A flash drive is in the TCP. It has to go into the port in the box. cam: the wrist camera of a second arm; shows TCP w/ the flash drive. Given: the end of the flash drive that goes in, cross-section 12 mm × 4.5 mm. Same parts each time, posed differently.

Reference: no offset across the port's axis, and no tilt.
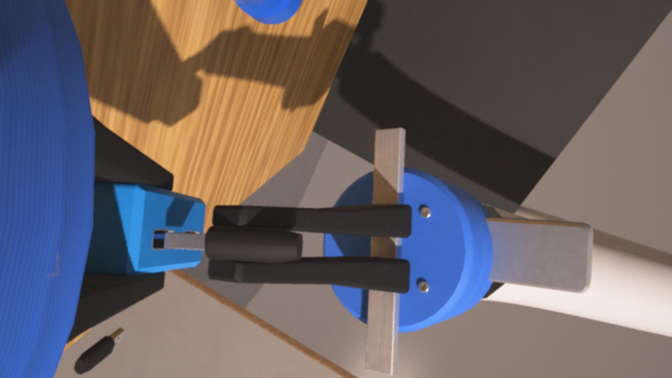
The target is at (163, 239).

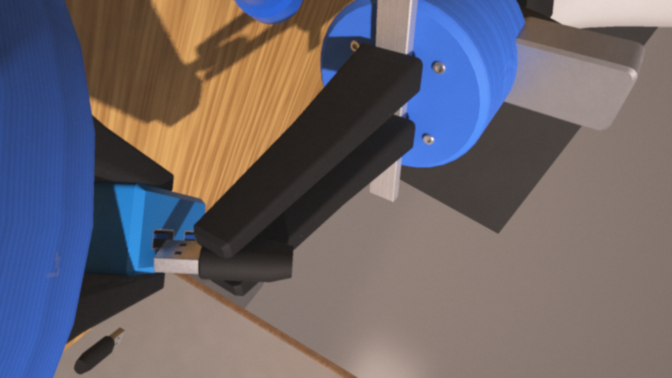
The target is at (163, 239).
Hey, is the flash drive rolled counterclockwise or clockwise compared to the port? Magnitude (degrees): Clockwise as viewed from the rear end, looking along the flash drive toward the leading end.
24 degrees counterclockwise
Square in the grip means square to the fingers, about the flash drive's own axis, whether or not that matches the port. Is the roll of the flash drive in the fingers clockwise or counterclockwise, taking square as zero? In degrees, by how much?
26 degrees clockwise

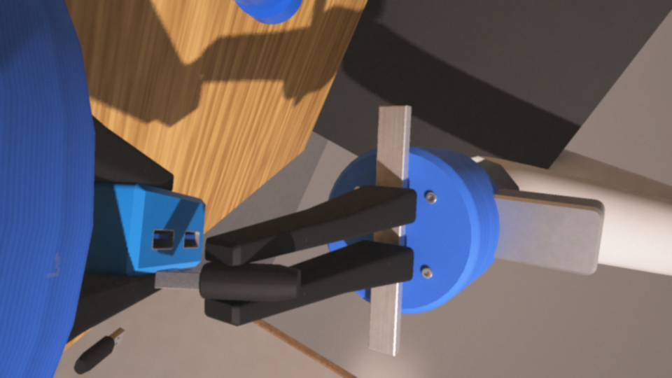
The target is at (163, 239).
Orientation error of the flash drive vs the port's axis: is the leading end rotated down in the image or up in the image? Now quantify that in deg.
1 degree down
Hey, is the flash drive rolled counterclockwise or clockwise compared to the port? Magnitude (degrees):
0 degrees
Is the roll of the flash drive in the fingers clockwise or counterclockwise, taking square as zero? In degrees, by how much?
11 degrees clockwise

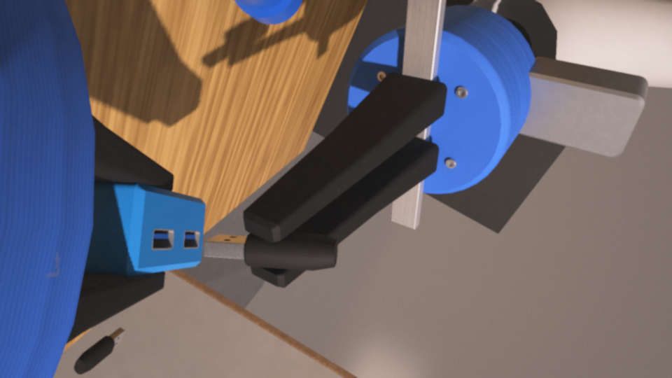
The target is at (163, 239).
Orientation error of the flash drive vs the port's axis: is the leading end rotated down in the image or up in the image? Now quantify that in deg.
1 degree up
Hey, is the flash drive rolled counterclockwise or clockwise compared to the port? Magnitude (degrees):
10 degrees counterclockwise
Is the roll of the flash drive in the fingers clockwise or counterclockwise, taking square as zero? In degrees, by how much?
30 degrees clockwise

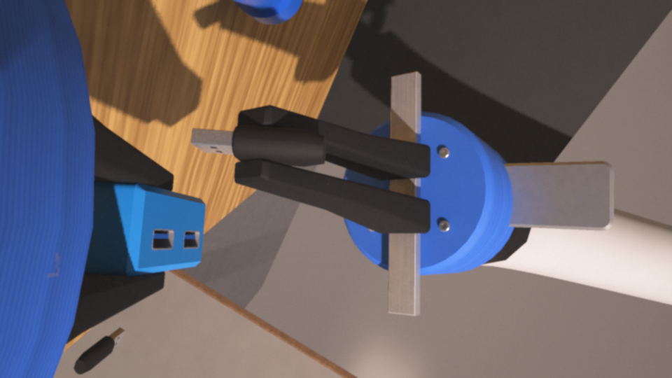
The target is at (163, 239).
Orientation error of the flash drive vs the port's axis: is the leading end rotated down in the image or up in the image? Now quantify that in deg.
2 degrees up
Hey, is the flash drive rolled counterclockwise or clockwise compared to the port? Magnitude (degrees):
1 degree clockwise
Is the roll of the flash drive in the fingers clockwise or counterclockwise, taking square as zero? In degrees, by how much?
0 degrees

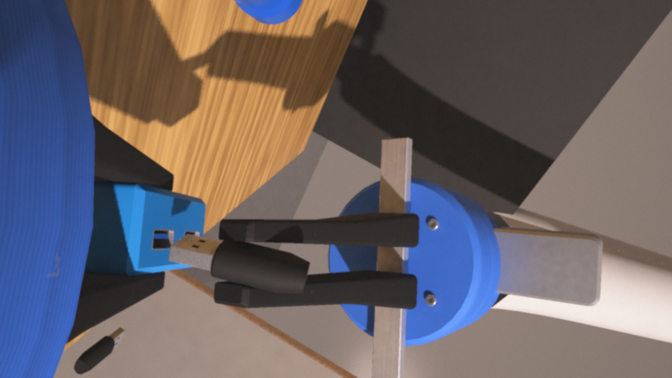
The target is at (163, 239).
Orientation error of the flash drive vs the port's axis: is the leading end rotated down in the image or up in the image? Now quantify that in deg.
10 degrees up
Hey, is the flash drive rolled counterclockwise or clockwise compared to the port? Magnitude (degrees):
16 degrees counterclockwise
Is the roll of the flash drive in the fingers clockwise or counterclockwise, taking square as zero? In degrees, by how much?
16 degrees counterclockwise

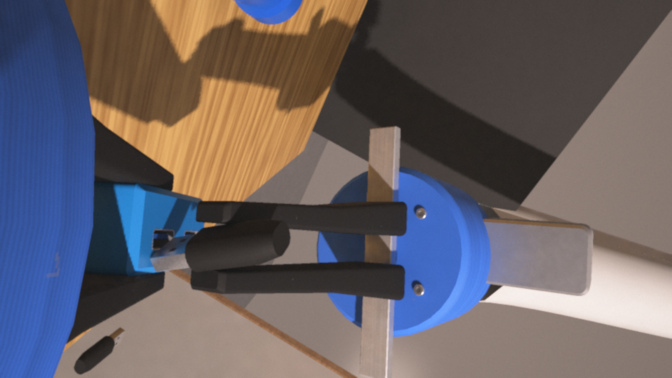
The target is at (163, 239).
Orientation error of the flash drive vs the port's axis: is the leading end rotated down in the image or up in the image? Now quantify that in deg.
9 degrees down
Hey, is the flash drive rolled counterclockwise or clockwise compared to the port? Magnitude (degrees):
29 degrees counterclockwise
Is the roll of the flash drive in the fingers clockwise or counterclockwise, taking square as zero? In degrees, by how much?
30 degrees counterclockwise

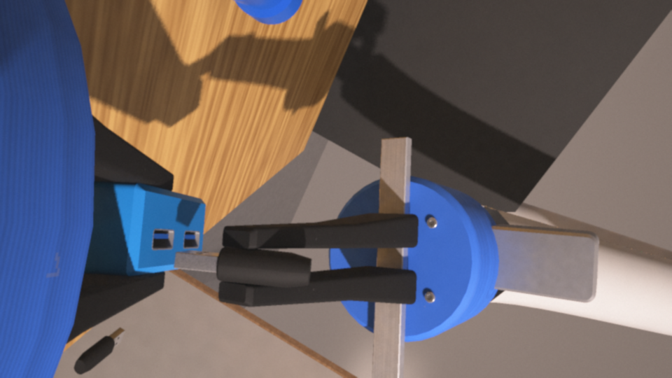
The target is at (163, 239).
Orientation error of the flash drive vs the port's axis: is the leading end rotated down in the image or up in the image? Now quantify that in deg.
3 degrees up
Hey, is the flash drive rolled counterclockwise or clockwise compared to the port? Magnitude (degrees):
1 degree counterclockwise
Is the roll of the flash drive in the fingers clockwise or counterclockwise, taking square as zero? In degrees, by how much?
0 degrees
